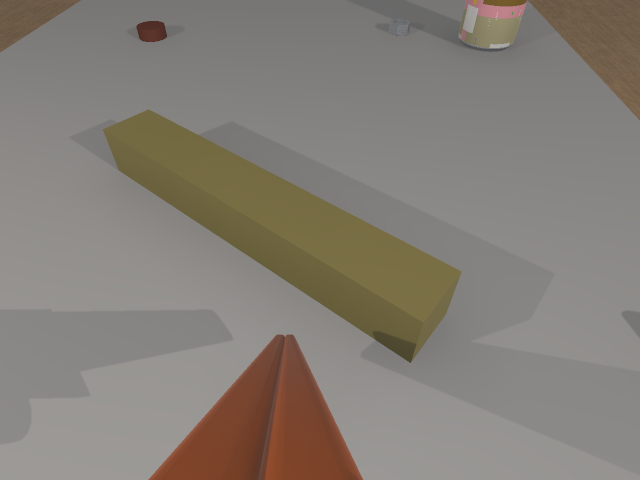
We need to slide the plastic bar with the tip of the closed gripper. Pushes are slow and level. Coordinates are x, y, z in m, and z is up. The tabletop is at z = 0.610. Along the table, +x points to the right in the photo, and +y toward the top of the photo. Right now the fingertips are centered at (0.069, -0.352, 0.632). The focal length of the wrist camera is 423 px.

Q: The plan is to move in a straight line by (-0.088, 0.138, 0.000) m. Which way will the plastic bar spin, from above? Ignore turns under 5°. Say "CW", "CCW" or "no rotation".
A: CW

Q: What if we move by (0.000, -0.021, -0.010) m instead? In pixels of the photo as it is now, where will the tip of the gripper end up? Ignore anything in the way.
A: (283, 416)

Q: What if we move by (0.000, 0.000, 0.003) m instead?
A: (284, 341)
